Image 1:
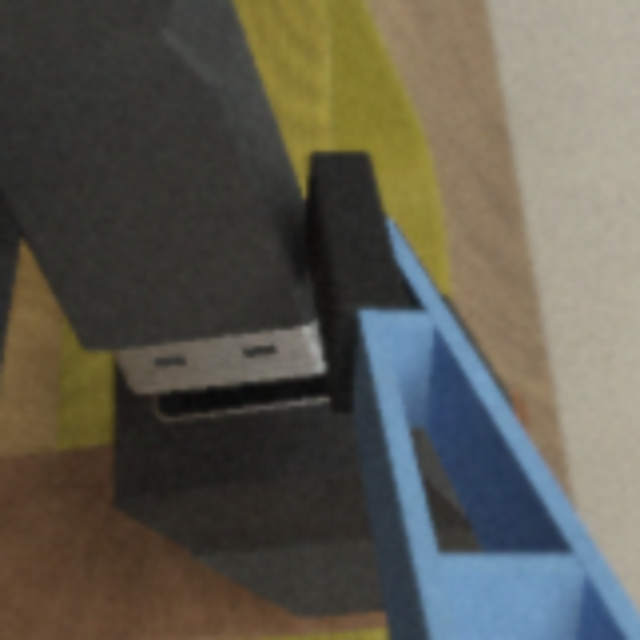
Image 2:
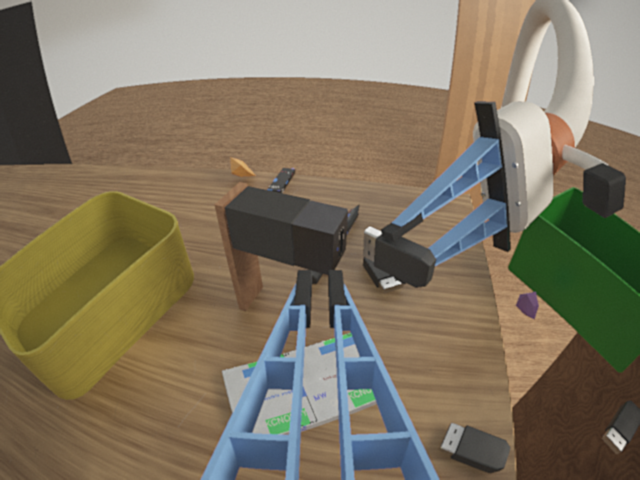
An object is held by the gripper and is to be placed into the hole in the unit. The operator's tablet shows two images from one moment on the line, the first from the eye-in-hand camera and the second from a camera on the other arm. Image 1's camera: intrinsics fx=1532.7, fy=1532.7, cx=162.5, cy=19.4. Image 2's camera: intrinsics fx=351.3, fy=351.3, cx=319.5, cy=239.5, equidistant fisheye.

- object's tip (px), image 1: (230, 356)
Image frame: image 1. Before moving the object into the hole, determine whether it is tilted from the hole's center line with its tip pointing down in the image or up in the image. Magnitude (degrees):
down, 20 degrees
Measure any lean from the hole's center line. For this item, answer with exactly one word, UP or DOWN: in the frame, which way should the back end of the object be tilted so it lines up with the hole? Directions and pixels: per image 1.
DOWN
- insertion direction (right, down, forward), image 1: [0.36, 0.47, 0.81]
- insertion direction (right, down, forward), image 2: [-0.92, -0.24, 0.30]
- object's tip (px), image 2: (366, 241)
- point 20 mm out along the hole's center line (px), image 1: (188, 321)
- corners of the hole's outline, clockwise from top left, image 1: (155, 353), (336, 327), (341, 395), (157, 419)
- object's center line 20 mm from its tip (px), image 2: (391, 253)
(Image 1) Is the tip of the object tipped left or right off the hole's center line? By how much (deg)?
left, 2 degrees
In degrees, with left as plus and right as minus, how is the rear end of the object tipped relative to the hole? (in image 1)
-2°
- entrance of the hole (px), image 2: (340, 242)
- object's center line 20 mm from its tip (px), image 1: (175, 234)
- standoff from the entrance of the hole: 17.0 mm
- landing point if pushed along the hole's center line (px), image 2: (342, 235)
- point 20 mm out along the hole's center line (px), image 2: (368, 250)
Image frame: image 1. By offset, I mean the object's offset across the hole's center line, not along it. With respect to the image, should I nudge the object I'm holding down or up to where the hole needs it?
up
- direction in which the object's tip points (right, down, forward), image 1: [0.30, 0.74, 0.60]
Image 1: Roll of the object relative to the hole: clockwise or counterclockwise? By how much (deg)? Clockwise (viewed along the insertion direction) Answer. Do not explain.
0 degrees
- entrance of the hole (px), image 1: (245, 373)
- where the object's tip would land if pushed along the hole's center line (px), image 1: (276, 399)
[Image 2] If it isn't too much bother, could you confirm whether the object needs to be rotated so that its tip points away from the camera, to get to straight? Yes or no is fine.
No
